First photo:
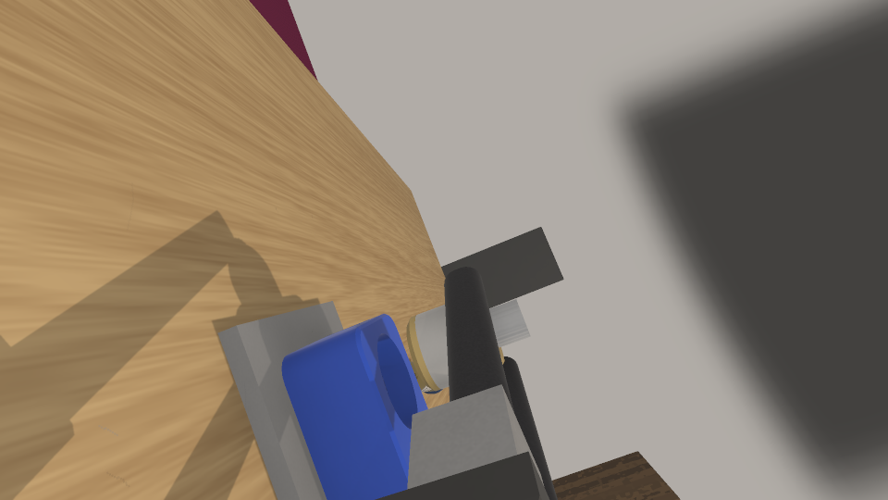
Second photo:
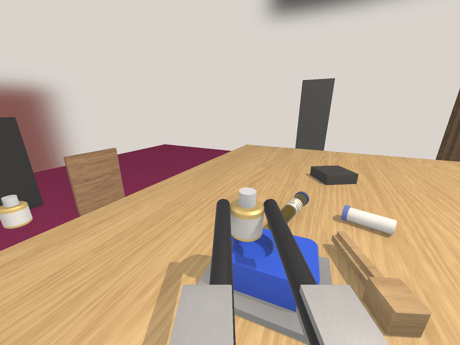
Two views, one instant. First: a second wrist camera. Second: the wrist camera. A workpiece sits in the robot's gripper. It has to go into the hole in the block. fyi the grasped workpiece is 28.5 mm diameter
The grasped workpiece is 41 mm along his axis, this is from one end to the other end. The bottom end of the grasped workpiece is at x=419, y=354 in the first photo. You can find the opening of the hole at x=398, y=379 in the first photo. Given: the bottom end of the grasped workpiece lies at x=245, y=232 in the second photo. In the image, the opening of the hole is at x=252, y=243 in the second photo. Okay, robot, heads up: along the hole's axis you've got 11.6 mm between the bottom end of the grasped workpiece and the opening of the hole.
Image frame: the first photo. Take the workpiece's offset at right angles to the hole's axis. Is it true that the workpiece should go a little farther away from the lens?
Yes

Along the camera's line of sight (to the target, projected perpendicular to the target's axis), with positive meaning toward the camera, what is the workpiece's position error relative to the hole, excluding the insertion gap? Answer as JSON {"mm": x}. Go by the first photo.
{"mm": 3.2}

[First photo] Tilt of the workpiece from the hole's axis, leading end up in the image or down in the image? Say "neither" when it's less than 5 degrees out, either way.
neither

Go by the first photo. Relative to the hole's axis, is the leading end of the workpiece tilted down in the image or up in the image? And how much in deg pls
1.3 degrees up

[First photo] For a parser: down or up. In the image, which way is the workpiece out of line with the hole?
up

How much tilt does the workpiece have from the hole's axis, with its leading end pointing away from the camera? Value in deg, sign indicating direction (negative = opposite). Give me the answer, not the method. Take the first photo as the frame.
1.9

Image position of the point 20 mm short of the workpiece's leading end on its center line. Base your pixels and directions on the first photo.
x=469, y=336

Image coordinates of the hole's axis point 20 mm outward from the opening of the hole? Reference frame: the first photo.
x=447, y=361

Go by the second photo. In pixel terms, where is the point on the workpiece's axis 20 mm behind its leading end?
x=246, y=213

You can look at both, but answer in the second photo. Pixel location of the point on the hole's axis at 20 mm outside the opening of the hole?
x=253, y=224

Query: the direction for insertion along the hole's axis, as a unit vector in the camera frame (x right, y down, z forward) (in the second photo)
[0.00, 0.95, 0.31]

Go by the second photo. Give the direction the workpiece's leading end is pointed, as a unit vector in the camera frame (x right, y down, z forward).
[0.00, 0.94, 0.35]

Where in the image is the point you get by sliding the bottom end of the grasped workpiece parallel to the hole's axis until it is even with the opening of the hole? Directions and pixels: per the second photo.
x=245, y=243

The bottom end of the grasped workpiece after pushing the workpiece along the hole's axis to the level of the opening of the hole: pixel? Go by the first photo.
x=391, y=365
